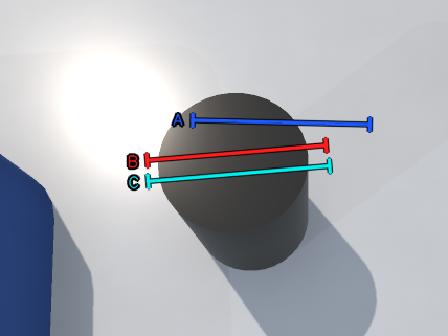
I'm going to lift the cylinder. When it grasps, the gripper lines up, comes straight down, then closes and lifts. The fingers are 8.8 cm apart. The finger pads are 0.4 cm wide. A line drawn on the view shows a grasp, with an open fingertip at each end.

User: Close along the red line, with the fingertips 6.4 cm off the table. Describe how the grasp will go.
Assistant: It's held firmly, and lifts cleanly.
